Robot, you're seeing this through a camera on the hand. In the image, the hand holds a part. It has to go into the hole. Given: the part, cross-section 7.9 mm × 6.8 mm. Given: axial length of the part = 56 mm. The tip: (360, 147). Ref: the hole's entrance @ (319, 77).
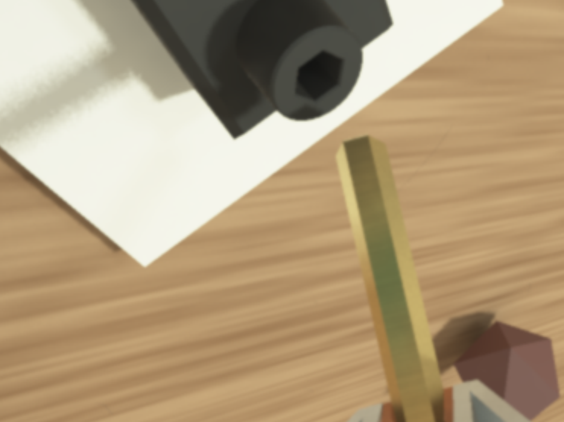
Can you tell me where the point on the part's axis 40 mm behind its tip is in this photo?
(417, 396)
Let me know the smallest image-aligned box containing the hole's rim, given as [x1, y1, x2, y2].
[296, 52, 342, 101]
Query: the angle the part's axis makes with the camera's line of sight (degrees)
60°
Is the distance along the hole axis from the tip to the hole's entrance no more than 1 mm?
No
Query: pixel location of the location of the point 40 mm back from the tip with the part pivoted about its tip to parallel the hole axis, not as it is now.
(519, 339)
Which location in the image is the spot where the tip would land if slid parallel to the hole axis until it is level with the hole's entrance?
(332, 114)
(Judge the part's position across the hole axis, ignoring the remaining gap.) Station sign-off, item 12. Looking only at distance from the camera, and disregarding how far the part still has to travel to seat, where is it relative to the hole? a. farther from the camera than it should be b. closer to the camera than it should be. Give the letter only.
a
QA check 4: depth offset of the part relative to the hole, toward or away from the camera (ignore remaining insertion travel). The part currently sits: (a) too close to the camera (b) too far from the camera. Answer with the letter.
b
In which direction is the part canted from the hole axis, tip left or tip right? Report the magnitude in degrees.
Right, 24°
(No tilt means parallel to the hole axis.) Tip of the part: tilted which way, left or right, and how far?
24° to the right
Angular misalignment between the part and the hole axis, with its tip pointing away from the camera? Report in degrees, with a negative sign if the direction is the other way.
-1
